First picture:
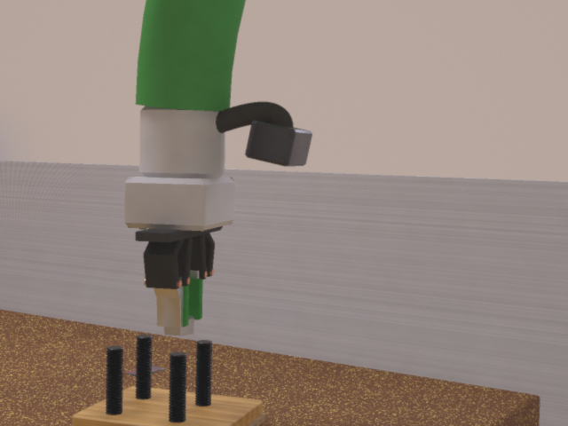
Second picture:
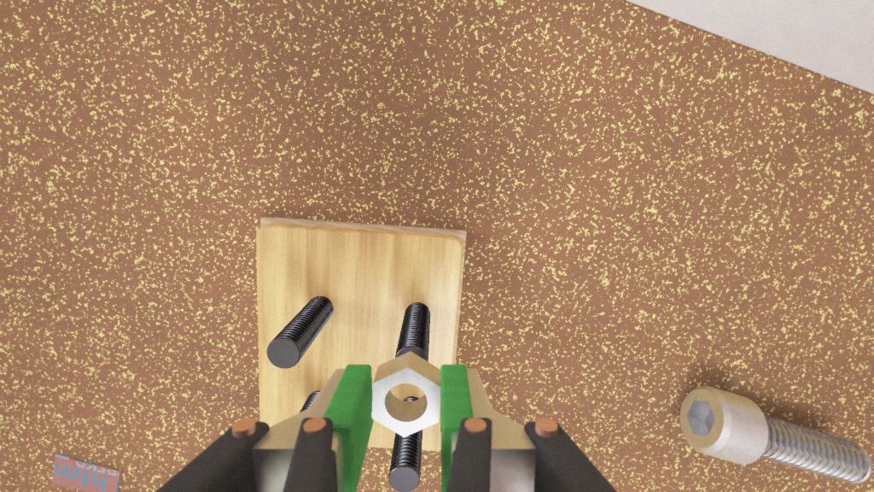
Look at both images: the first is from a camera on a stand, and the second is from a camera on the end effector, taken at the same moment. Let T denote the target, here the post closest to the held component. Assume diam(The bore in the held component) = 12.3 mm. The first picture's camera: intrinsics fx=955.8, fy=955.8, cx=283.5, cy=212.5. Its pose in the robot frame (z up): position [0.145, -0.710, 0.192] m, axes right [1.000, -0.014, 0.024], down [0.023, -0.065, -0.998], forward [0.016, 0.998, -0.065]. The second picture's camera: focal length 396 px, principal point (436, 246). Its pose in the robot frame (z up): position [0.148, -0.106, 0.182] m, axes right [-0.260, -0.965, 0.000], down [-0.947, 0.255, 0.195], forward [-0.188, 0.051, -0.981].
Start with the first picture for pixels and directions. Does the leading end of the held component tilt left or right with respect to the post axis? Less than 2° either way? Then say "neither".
neither
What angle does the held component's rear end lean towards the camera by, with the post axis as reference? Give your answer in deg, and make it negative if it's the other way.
0
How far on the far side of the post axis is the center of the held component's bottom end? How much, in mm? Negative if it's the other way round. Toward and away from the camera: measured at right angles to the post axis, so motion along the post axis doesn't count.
0.0
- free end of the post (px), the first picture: (178, 353)
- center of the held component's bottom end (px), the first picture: (178, 332)
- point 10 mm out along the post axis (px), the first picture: (178, 338)
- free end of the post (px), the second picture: (411, 361)
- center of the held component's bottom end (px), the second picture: (408, 383)
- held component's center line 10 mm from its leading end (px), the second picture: (406, 402)
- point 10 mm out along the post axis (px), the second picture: (409, 376)
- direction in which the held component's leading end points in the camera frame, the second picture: [0.00, -0.20, 0.98]
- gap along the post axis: 14.0 mm
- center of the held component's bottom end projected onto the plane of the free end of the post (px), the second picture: (411, 361)
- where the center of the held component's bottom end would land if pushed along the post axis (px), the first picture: (178, 353)
